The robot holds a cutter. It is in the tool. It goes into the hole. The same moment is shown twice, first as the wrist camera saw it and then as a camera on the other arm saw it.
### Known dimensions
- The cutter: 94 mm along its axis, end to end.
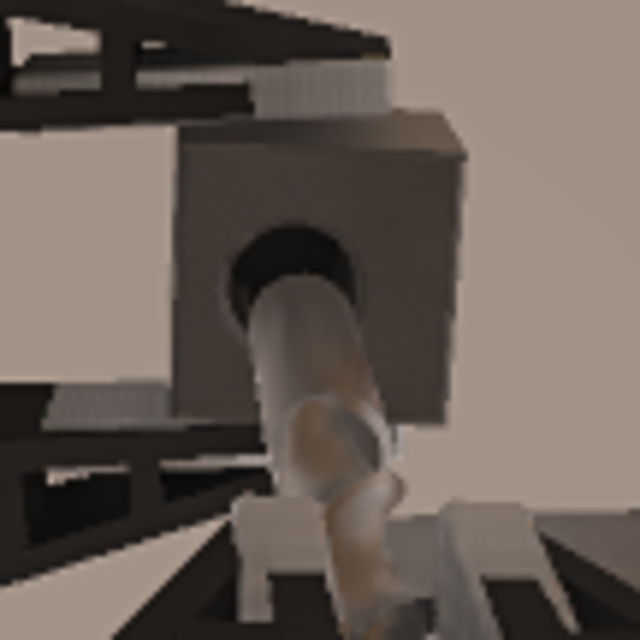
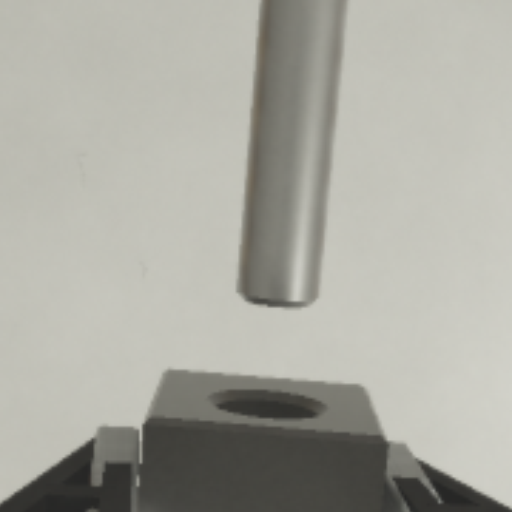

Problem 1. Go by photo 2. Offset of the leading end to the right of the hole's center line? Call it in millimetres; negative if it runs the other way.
0.0
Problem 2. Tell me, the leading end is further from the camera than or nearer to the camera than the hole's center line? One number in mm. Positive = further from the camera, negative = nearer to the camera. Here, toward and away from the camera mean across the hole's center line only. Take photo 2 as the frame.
0.0
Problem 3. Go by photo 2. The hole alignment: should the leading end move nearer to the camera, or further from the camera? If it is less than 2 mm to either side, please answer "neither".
neither
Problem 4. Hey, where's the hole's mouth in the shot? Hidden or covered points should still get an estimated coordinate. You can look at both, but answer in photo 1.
[293, 291]
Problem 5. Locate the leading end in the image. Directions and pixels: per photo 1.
[300, 323]
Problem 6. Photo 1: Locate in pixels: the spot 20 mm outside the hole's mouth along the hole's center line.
[305, 343]
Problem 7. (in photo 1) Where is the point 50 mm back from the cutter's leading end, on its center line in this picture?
[338, 488]
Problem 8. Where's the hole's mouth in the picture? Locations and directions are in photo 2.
[267, 403]
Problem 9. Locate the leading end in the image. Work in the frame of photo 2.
[276, 302]
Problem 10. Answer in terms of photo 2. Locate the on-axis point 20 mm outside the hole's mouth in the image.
[282, 242]
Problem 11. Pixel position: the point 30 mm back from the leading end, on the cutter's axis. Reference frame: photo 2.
[300, 45]
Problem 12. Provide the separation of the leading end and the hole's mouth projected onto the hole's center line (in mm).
12.7 mm
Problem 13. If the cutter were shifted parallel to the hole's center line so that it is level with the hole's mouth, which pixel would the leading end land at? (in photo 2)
[267, 403]
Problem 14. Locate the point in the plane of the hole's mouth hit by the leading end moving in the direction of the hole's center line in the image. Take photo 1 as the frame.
[293, 291]
